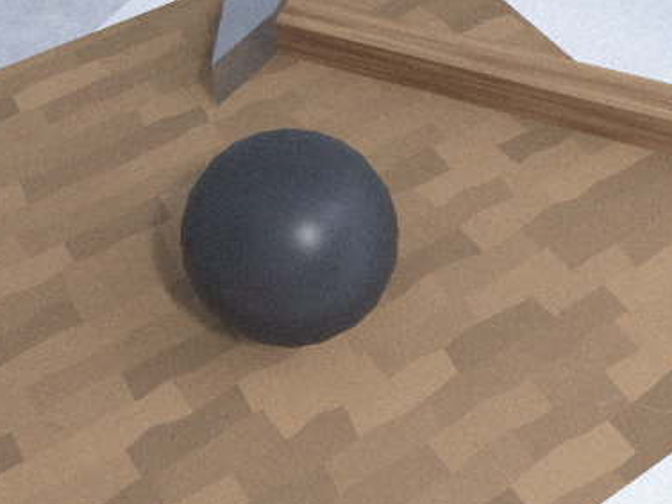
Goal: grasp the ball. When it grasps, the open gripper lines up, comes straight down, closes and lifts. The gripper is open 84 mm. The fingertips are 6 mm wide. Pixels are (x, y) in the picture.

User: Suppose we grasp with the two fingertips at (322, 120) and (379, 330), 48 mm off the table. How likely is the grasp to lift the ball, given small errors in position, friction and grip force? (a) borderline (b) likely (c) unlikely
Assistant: a
